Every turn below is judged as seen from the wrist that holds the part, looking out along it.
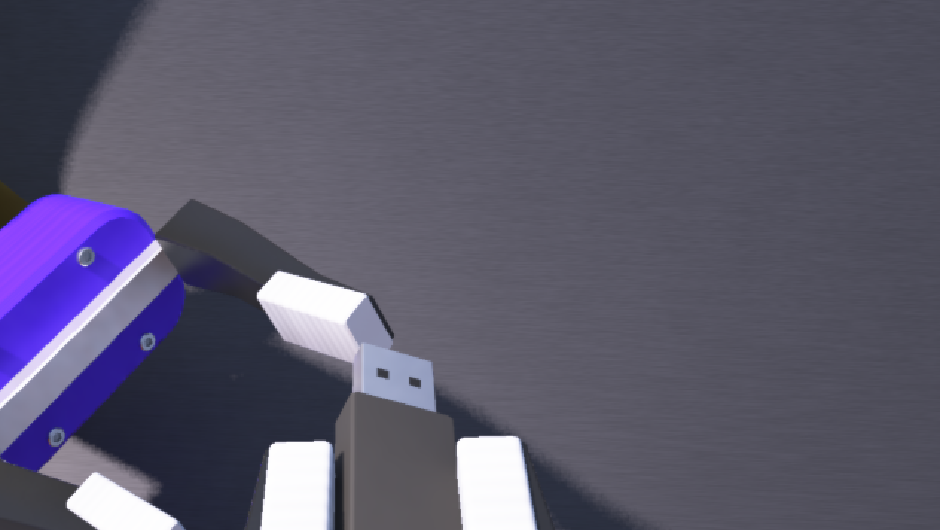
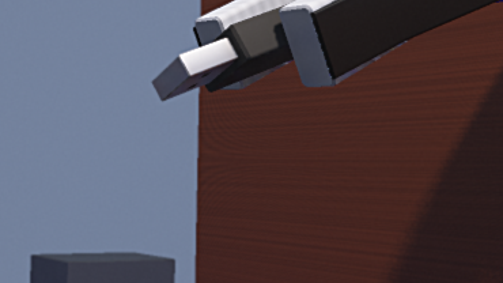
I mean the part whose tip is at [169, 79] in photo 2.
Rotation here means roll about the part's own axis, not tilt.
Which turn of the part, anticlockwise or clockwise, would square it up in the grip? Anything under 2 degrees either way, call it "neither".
anticlockwise
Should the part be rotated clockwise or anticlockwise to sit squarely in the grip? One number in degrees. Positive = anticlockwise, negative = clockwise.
23
